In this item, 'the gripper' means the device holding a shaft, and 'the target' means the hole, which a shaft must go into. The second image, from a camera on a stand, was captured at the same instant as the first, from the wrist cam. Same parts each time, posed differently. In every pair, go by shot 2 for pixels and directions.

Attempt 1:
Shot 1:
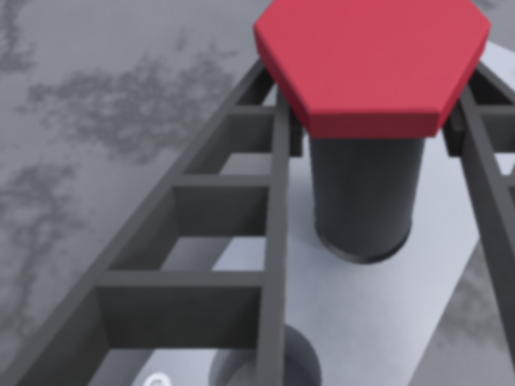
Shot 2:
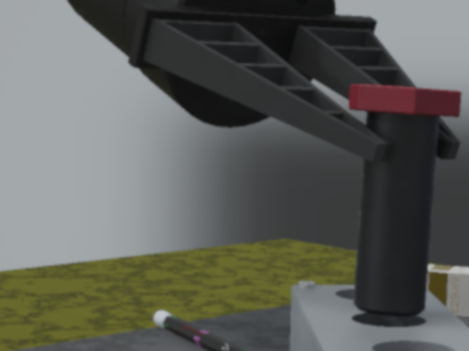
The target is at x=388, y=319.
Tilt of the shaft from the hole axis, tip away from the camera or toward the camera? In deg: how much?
Toward, 2 degrees

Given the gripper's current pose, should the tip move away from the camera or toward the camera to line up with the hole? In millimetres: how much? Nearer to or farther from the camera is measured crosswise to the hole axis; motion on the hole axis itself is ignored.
Toward, 0.1 mm
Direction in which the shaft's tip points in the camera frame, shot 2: [-0.07, 1.00, 0.05]

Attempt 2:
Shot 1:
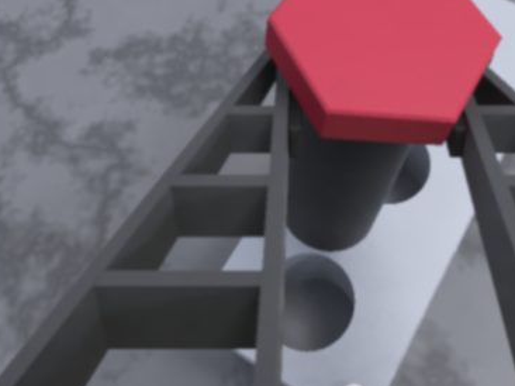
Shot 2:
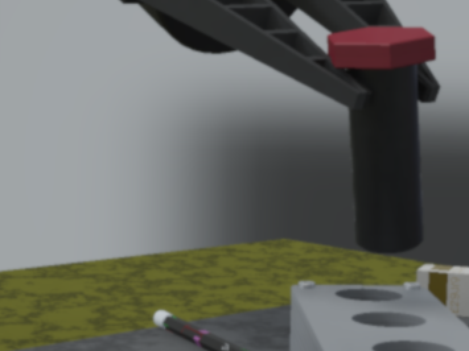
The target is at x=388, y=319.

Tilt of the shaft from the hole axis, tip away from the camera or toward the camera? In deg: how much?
Away, 11 degrees

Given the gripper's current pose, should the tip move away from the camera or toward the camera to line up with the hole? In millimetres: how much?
Toward, 25.3 mm
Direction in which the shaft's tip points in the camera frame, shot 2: [0.07, 0.96, 0.25]

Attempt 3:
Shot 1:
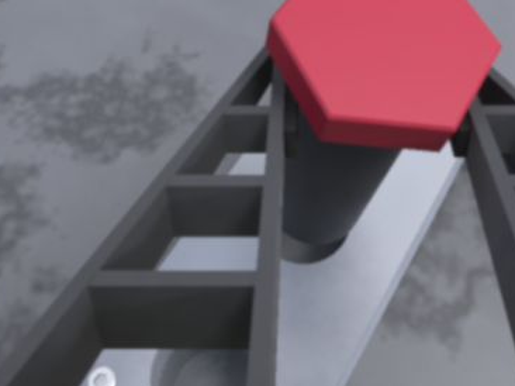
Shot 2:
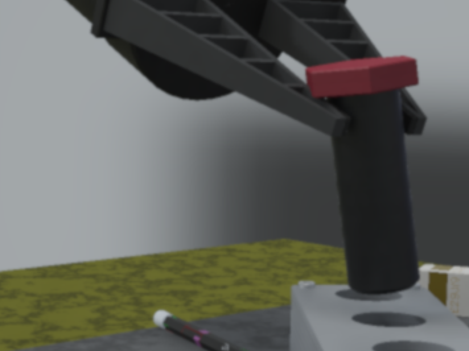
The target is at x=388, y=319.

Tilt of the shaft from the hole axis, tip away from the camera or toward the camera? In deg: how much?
Away, 5 degrees

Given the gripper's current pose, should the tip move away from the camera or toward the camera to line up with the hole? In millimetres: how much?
Away, 1.6 mm
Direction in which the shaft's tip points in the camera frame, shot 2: [0.12, 0.98, 0.14]
